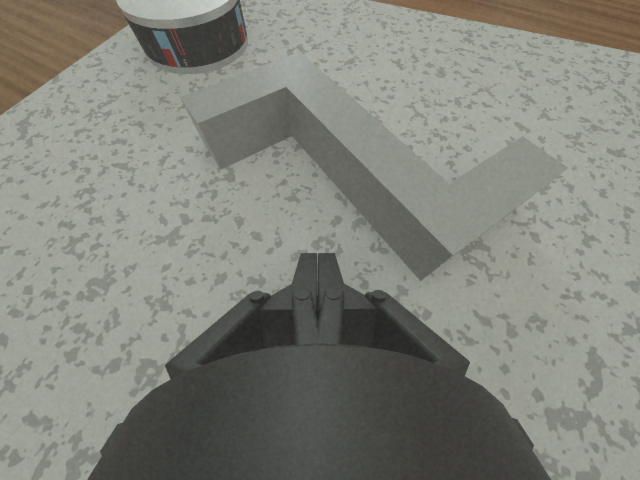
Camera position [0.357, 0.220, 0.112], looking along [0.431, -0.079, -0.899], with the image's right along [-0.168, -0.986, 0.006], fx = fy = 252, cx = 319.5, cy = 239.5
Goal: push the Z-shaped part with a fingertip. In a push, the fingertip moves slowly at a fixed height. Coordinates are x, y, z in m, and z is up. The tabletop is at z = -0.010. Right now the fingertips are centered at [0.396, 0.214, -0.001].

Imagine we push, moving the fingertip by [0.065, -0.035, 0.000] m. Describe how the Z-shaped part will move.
It slides, and turns counterclockwise by about 15° (seen from above).
